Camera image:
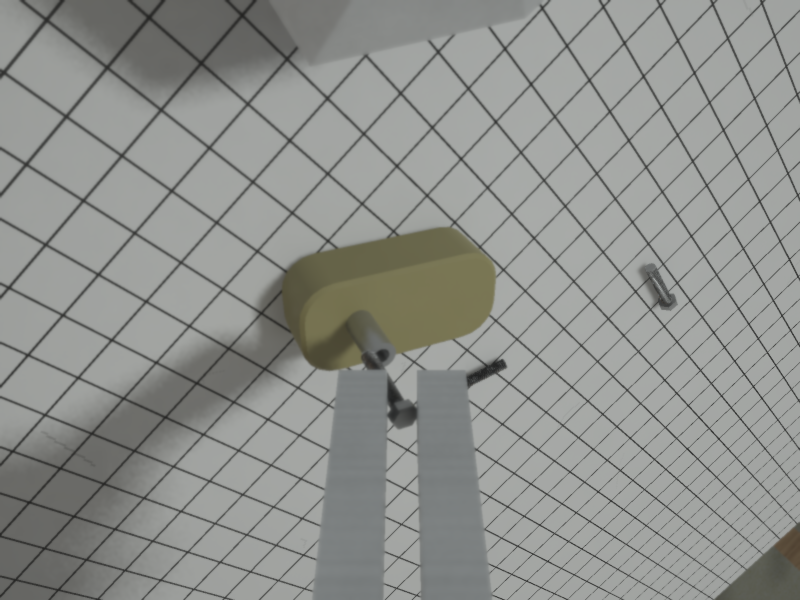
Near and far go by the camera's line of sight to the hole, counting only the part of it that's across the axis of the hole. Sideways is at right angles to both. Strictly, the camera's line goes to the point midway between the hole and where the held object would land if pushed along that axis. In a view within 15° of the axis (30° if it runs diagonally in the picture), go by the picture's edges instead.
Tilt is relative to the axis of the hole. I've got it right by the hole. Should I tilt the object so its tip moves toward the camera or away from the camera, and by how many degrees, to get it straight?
Tip away from the camera, 2.4°
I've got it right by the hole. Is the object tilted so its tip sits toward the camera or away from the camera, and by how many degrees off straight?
Tip toward the camera, 2.4°
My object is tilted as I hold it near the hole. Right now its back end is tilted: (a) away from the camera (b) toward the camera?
a
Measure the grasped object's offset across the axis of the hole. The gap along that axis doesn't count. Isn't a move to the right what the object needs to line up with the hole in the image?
Yes
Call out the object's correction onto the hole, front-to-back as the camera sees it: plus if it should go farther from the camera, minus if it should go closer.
+2.2 mm
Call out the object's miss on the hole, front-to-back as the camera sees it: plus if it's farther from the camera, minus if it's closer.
-2.2 mm
